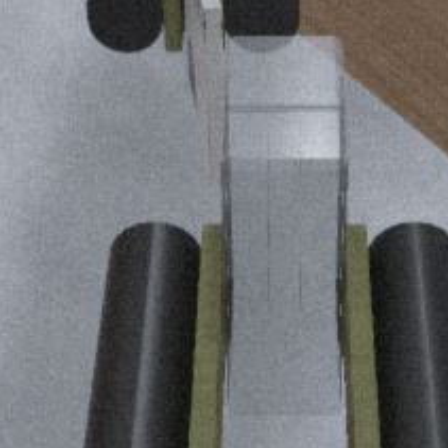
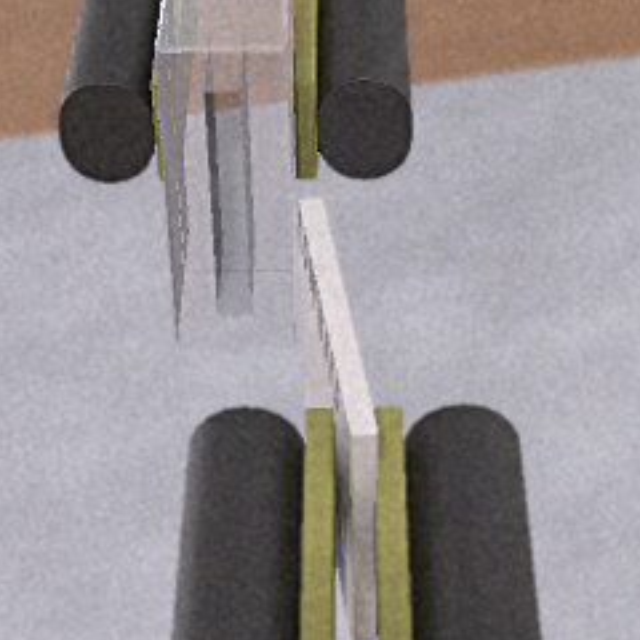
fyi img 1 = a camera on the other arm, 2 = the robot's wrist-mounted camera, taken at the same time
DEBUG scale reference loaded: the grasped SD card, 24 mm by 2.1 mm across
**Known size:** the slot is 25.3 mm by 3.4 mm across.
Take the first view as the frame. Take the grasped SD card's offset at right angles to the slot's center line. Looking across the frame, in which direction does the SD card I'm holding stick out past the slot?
To the left.
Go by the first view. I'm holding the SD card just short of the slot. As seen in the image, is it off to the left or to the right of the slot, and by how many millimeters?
To the left, 8 mm
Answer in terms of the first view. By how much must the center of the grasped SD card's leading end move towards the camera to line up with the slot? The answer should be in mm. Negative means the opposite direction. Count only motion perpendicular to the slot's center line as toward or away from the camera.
1
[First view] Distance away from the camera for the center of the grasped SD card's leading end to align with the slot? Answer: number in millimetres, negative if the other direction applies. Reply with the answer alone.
-1
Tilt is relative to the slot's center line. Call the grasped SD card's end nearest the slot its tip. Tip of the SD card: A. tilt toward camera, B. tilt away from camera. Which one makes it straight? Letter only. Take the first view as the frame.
B
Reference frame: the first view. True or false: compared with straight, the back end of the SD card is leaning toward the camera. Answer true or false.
false
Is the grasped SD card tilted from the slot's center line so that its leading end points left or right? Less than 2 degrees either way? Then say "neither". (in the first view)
right
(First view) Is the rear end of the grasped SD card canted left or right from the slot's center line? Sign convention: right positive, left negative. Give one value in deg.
-7.9
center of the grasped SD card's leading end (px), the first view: [215, 99]
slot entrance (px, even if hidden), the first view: [284, 166]
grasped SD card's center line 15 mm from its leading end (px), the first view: [203, 42]
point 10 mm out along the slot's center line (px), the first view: [284, 117]
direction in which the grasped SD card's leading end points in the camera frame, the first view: [0.14, 0.59, -0.80]
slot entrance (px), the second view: [228, 207]
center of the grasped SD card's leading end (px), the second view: [312, 305]
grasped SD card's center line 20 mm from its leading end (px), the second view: [343, 447]
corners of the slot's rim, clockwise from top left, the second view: [203, 91], [240, 91], [251, 315], [217, 315]
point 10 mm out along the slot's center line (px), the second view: [224, 263]
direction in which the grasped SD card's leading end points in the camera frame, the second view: [-0.14, -0.69, 0.72]
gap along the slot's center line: 16 mm
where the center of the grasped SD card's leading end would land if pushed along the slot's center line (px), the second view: [313, 215]
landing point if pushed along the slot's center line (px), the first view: [211, 173]
